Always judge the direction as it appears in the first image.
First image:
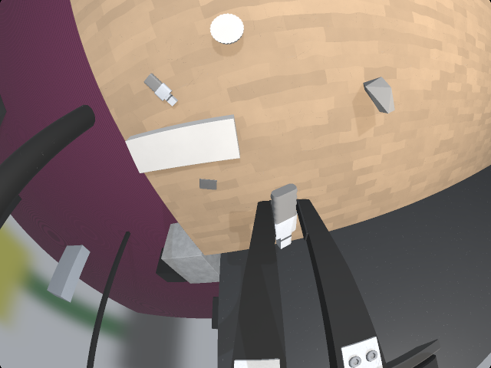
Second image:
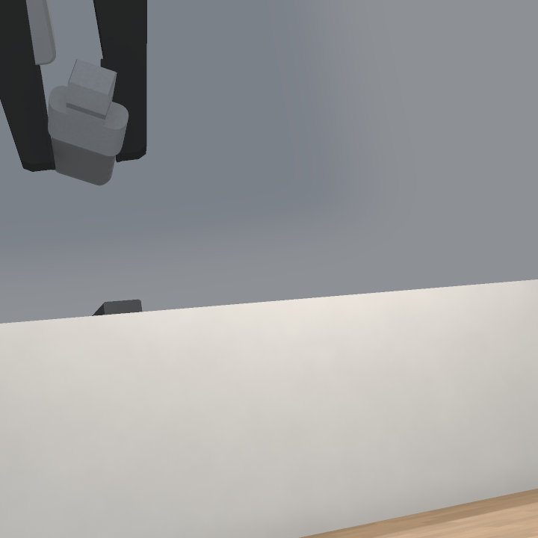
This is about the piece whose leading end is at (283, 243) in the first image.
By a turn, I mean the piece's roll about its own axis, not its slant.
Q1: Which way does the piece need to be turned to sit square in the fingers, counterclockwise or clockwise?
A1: clockwise
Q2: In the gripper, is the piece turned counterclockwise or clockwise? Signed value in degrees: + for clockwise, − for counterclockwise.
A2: -25.3
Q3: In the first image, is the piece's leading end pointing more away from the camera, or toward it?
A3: away
